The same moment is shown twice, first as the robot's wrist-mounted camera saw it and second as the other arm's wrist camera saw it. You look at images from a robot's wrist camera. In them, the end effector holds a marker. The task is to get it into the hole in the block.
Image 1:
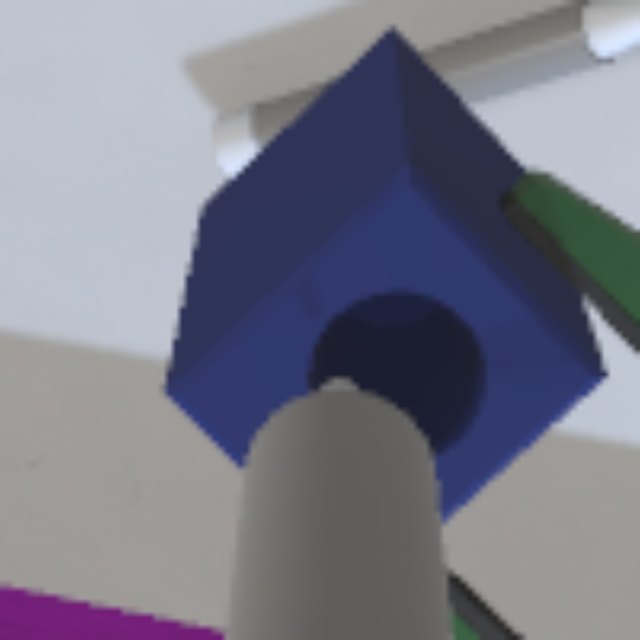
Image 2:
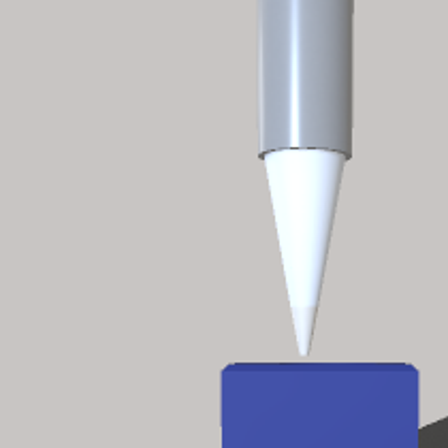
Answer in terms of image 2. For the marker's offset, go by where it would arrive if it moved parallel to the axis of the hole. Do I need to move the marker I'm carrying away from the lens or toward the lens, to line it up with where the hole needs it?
I need to move it toward the lens.

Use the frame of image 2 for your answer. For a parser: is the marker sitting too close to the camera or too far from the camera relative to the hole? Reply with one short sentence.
It is too far from the camera.

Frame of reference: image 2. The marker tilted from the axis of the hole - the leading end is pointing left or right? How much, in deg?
0.3° left
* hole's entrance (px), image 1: (397, 379)
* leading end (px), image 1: (340, 384)
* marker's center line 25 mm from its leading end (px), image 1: (339, 474)
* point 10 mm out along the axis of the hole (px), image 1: (400, 413)
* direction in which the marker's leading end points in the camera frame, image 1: [-0.02, -0.31, 0.95]
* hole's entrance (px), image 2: (327, 363)
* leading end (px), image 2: (304, 355)
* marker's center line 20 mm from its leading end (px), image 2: (304, 209)
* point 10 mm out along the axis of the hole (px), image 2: (327, 289)
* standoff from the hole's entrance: 0.0010 m
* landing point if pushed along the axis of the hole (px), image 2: (304, 362)
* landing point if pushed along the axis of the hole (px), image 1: (340, 381)
